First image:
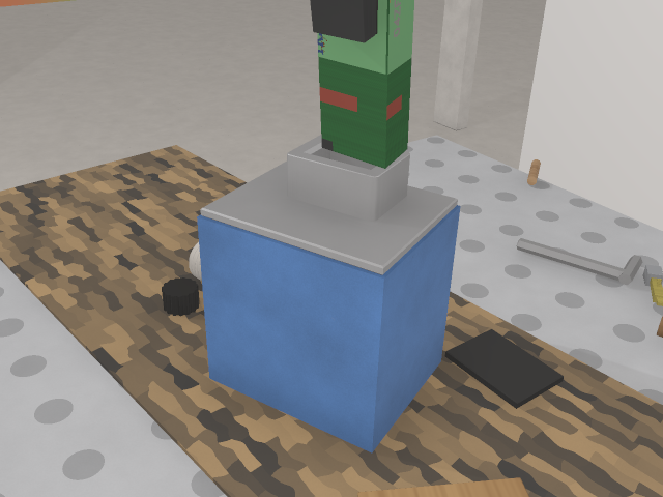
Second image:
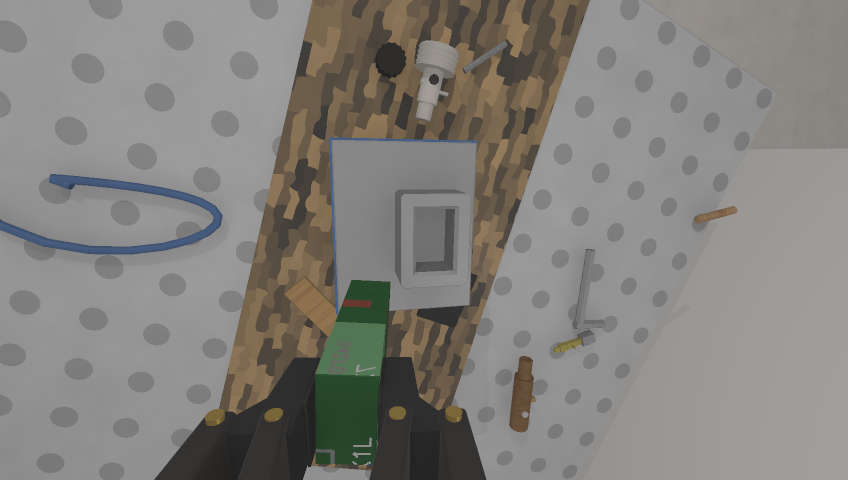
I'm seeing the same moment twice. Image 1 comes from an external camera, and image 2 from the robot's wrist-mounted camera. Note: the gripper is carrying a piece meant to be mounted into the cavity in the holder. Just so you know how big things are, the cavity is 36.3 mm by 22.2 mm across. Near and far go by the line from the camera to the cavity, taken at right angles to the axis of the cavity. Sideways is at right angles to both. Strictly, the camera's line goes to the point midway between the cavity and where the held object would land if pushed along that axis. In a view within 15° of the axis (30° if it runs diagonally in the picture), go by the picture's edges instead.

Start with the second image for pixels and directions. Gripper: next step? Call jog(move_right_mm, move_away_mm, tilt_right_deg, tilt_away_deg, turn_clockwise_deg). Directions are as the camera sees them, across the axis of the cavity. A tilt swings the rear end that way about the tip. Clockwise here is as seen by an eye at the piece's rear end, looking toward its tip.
jog(48.0, -10.0, 10, 2, -3)
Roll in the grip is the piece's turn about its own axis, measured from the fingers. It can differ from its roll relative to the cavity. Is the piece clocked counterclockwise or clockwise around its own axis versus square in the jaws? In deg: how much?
3 deg clockwise
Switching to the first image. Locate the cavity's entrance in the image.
(349, 152)
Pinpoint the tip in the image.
(364, 148)
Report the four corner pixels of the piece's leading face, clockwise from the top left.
(321, 148), (345, 130), (407, 149), (385, 169)
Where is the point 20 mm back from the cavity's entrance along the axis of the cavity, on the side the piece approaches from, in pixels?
(350, 116)
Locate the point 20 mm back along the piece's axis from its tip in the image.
(364, 108)
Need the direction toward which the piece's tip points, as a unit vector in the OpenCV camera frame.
[0.02, 0.79, 0.62]
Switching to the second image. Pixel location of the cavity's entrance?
(435, 241)
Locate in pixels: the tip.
(370, 311)
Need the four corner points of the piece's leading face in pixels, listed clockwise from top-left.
(351, 279), (390, 281), (387, 341), (350, 339)
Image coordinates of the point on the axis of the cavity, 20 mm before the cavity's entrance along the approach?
(445, 250)
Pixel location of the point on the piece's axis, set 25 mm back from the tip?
(364, 336)
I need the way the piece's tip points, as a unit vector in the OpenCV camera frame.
[-0.04, -0.27, 0.96]
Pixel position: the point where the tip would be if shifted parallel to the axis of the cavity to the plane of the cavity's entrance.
(367, 295)
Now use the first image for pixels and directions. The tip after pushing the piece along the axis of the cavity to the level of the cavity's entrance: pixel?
(362, 192)
